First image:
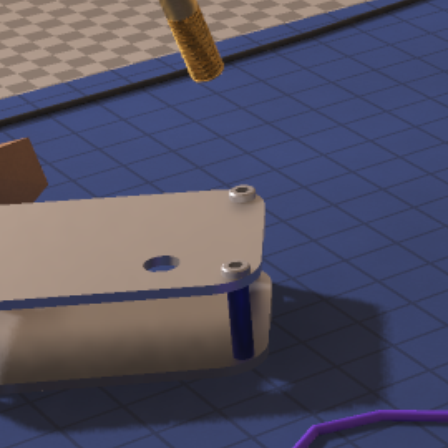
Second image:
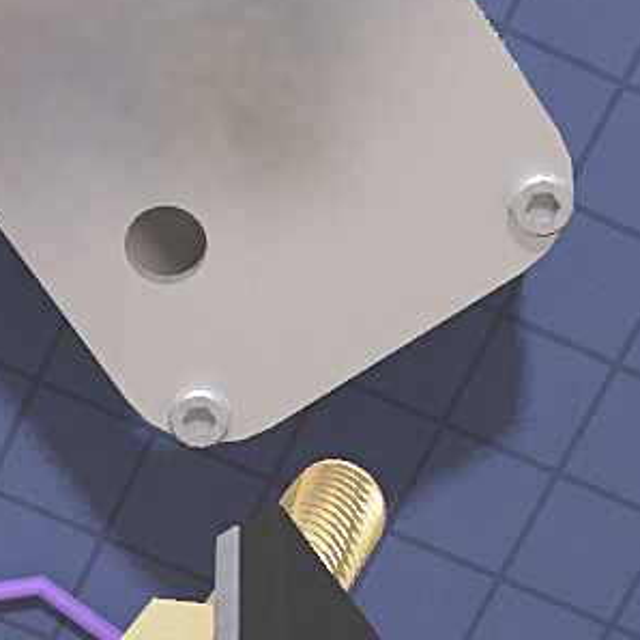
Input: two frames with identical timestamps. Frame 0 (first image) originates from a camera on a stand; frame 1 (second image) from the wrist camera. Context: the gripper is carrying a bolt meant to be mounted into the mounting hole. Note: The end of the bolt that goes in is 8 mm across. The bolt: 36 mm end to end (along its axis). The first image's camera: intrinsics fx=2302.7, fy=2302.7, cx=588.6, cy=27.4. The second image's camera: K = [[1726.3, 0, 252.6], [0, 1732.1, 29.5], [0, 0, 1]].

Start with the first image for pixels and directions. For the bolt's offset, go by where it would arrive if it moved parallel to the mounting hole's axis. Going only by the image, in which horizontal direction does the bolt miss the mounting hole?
Rightward
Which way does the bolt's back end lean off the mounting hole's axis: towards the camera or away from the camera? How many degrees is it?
12° towards
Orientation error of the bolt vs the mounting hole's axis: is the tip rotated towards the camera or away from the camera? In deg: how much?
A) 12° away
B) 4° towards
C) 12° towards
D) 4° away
A
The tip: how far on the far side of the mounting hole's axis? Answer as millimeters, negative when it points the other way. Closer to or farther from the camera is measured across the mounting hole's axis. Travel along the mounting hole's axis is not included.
8.2
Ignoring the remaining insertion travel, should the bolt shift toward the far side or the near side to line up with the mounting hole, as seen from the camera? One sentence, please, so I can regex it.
It should shift toward the near side.
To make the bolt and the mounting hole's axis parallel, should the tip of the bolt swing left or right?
left
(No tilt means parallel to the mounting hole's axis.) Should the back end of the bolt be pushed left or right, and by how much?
Right, 15°
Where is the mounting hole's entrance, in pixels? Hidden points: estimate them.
(161, 263)
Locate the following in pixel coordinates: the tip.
(208, 72)
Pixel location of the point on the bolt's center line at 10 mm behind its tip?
(193, 37)
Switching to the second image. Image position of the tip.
(339, 505)
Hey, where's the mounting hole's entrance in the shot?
(166, 245)
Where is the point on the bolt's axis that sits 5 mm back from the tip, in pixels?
(321, 531)
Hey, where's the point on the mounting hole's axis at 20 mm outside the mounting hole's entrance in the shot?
(155, 321)
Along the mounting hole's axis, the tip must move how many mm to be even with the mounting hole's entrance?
42.4 mm
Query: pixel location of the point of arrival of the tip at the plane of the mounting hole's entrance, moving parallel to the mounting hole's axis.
(318, 301)
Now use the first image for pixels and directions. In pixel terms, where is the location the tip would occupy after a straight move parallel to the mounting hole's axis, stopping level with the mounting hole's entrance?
(223, 241)
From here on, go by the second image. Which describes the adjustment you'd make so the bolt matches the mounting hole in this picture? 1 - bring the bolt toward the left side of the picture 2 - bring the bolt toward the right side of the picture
1
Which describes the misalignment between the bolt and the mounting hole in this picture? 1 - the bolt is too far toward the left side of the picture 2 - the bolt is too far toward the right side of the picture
2
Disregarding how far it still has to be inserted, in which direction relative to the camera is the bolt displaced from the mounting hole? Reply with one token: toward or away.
away
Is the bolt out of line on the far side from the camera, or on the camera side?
On the far side from the camera, 6.0 mm.
